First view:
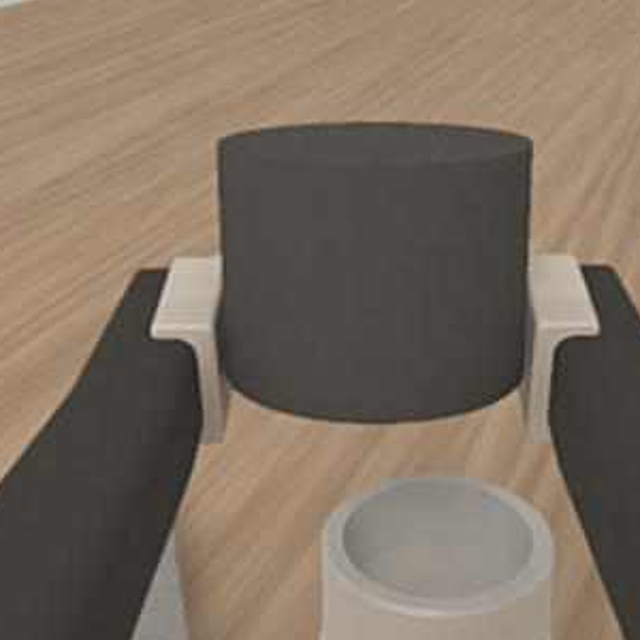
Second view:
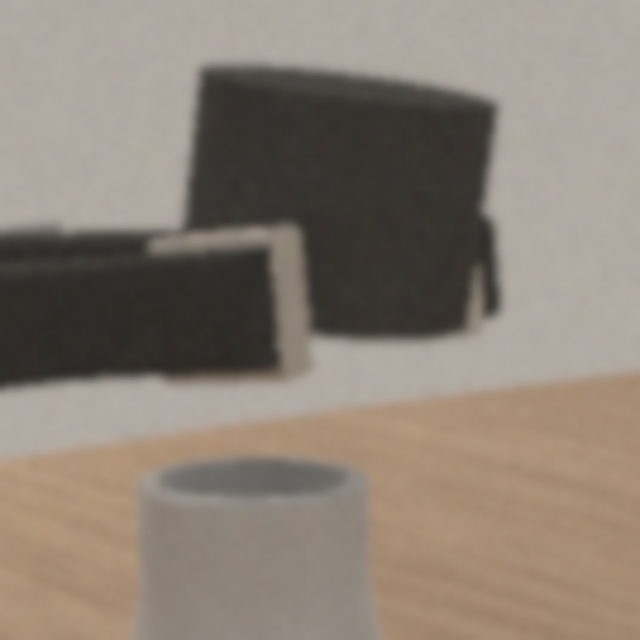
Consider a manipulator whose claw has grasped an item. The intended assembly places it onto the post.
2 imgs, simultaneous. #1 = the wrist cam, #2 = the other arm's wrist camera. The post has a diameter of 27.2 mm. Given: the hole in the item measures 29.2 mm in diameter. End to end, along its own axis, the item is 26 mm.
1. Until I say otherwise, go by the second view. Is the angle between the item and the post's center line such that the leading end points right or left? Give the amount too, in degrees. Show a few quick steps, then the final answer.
Leading end at (321, 306)
20 mm back along its center line: (343, 137)
If it were straight, that would be at (321, 134)
The difference has a component of 21.6 px right
At about 8.82 px/mm, that's 21.6 / 8.82 = 2.4 mm
Its back end leans asin(2.4 / 20) = 7° that way, so its leading end points left
=> left, 7°
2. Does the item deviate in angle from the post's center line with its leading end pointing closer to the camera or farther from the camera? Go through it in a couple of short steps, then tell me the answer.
If it were straight, the item would be seen about 83° from end-on
It's seen about 78° from end-on
Its back end leans 83 - 78 = 5° closer to the camera, so its leading end points farther from the camera
=> farther
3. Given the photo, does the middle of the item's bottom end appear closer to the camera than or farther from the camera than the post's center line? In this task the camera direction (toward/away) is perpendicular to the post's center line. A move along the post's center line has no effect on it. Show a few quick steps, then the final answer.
The second view: leading end at (321, 306), post at (253, 477)
The first view: leading end at (374, 368), post at (437, 535)
Let g be the gap along the axis, d the offset away from the second view's camera, and s the offset to the right in the second view
s ≈ 8.1 mm
In the second view it looks 19.7 mm out along the axis: 0.98 g + 0.21 d = 19.7
In the first view it looks -7.5 mm across the axis (right is positive): -0.81 d - 0.59 s = -7.5
Solving: g = 19.4 mm, d = 3.4 mm
=> farther
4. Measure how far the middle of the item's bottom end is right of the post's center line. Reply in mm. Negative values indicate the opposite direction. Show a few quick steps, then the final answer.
Leading end at (321, 306), post at (253, 477)
Gap along the axis ≈ 19.5 mm
Pushed straight on, it lands at (322, 470)
Its miss has a component of 69.8 px right
Scale that way ≈ 8.56 px/mm
Offset = 69.8 / 8.56 = 8.2 mm
=> 8.2
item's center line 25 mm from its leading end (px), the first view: (374, 150)
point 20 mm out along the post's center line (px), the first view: (440, 386)
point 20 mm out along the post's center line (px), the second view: (250, 306)
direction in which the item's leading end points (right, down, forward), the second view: [-0.12, 0.90, 0.42]
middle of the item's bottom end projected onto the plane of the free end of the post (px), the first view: (375, 510)
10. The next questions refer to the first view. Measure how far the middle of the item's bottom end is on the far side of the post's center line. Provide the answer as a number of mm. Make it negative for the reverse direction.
4.8
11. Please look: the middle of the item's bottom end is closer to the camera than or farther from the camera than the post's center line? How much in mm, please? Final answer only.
farther, 4.8 mm
